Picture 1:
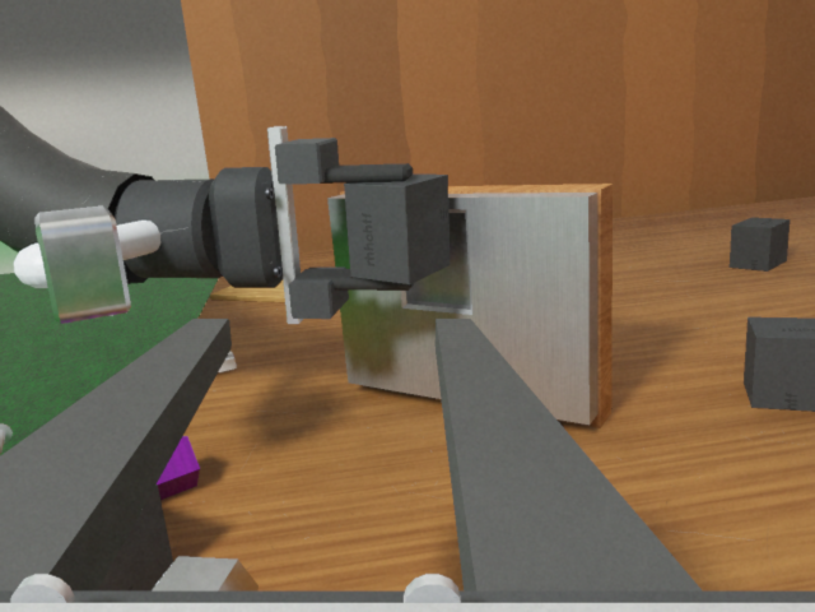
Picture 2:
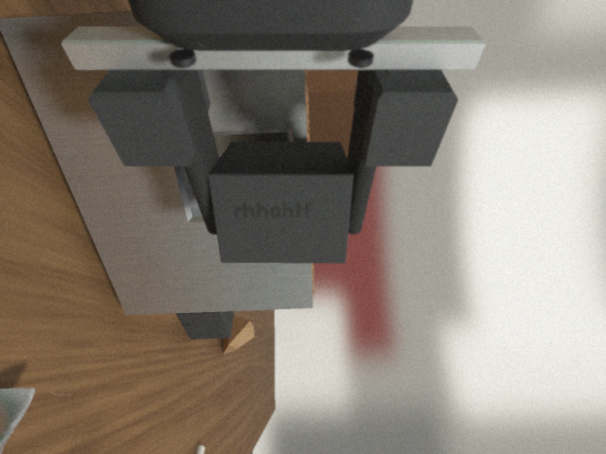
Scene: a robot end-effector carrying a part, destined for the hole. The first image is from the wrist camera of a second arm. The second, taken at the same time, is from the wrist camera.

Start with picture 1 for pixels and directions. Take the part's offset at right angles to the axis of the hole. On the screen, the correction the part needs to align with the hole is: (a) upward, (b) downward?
(b) downward

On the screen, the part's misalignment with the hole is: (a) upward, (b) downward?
(a) upward

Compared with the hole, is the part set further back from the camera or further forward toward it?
Further forward

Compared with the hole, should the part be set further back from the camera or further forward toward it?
Further back

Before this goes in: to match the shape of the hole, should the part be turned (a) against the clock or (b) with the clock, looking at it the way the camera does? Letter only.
a
